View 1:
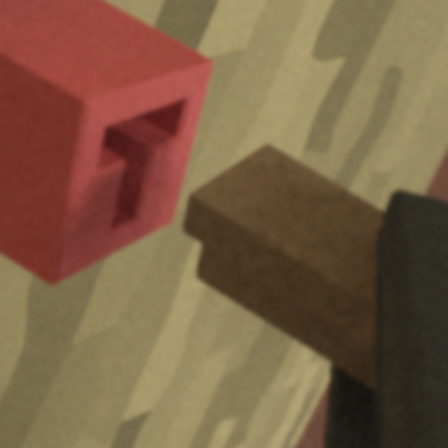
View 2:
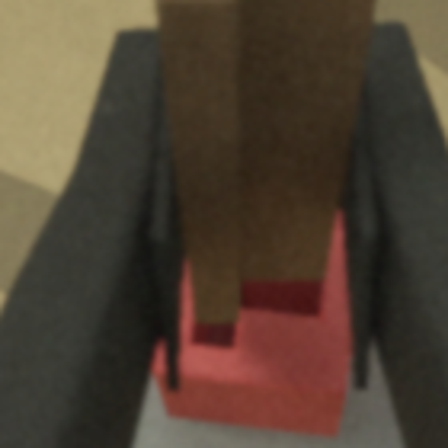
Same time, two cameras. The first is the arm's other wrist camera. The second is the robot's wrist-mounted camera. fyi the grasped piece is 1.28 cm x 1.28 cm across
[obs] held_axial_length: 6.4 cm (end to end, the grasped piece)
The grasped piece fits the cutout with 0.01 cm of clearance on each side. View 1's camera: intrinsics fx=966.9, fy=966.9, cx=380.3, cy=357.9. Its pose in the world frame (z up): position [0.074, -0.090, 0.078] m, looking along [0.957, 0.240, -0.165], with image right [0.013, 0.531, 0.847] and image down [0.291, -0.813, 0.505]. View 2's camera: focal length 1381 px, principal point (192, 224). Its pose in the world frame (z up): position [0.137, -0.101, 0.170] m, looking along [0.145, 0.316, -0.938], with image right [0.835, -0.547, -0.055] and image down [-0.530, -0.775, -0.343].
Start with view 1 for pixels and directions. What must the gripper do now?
Roll the grasped piece 7 deg clockwise, as seen from its back end. Then push it straight in.

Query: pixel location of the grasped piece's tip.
(215, 218)

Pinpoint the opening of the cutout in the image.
(137, 172)

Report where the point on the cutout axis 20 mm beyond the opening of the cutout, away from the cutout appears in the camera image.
(305, 270)

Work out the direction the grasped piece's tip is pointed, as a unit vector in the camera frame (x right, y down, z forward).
[-0.84, -0.52, 0.15]

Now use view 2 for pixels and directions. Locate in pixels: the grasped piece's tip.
(259, 261)

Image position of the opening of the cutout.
(259, 290)

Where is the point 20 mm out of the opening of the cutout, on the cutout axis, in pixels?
(257, 225)

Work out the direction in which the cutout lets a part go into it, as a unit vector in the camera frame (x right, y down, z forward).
[0.05, 0.34, 0.94]

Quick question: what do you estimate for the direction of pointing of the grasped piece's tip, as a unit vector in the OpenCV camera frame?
[0.04, 0.34, 0.94]

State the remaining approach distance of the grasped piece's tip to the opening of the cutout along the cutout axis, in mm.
9.5 mm

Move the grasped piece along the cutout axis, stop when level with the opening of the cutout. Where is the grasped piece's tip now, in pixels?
(260, 290)

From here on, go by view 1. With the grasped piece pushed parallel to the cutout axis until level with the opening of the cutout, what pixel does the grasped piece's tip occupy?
(137, 172)
